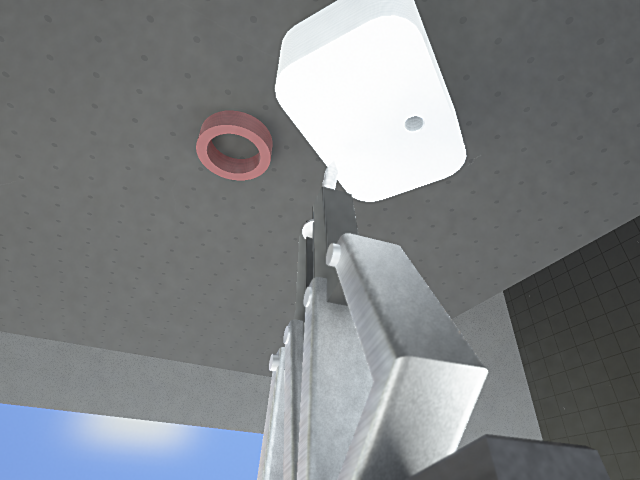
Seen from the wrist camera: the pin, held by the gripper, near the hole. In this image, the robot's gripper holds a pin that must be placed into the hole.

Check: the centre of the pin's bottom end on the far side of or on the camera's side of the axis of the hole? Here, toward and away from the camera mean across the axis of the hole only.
far side
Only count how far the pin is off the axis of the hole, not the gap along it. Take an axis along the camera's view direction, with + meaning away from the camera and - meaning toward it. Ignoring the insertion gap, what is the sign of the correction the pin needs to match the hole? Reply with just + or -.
-
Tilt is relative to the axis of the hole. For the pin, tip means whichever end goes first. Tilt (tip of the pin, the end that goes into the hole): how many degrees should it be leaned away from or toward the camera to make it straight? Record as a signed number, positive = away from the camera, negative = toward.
-12°
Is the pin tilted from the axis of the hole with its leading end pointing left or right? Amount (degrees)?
5° right
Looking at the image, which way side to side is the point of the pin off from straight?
Right
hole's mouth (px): (414, 124)
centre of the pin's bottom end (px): (333, 161)
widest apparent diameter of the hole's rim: 20 px
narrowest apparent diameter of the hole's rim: 15 px
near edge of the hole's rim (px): (414, 116)
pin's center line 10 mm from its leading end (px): (330, 176)
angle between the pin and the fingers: 9°
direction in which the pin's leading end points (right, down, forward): [0.13, -0.68, 0.72]
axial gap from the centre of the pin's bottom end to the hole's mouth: 6 mm
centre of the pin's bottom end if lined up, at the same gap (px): (416, 136)
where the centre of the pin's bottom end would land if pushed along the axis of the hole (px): (333, 149)
